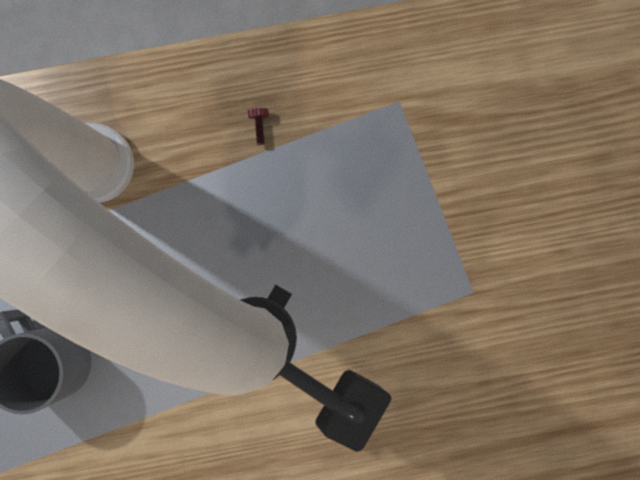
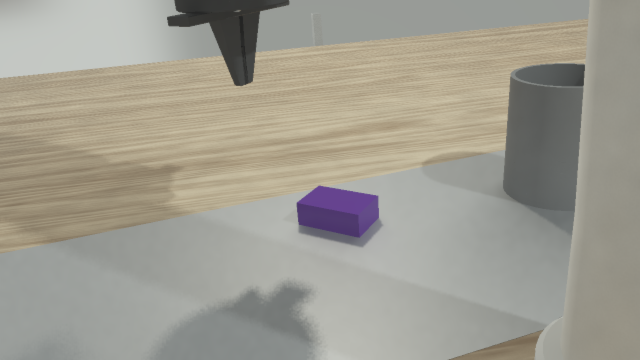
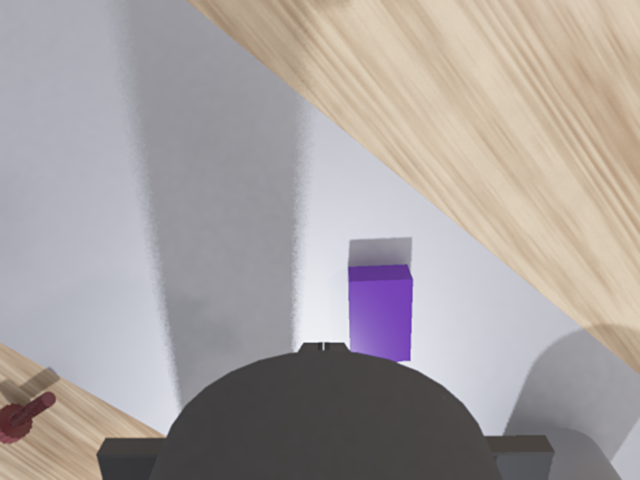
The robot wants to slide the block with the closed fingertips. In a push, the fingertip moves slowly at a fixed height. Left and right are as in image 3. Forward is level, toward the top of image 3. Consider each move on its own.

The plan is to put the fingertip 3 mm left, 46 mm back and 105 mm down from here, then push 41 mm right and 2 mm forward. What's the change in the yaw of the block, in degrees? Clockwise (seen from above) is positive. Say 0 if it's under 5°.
32

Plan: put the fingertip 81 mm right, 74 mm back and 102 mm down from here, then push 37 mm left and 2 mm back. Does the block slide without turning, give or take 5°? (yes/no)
no

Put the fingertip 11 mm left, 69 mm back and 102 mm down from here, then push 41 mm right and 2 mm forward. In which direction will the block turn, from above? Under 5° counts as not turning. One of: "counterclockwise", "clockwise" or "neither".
counterclockwise

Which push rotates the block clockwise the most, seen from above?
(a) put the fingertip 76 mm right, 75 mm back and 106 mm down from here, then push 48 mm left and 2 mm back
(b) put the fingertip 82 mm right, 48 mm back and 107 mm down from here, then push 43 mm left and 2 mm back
(a)

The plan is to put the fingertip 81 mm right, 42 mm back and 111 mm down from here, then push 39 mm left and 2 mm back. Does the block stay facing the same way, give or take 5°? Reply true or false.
false

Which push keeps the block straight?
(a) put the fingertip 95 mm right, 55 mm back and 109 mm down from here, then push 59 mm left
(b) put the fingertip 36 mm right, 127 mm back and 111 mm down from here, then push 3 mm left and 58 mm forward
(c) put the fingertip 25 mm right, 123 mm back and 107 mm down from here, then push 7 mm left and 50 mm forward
(b)
